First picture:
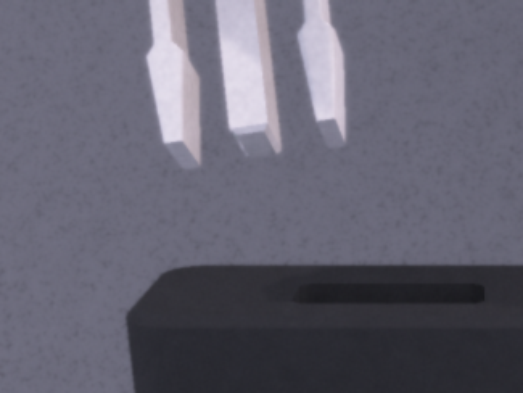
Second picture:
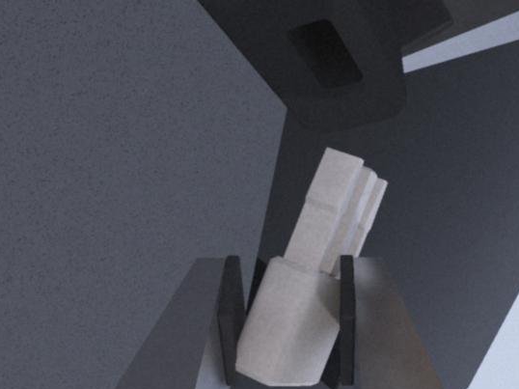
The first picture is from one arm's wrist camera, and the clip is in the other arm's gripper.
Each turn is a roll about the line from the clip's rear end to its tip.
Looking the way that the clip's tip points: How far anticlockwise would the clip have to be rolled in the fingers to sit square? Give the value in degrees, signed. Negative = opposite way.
-21.8

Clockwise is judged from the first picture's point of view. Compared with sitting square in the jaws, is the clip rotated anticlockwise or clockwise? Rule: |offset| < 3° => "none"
clockwise
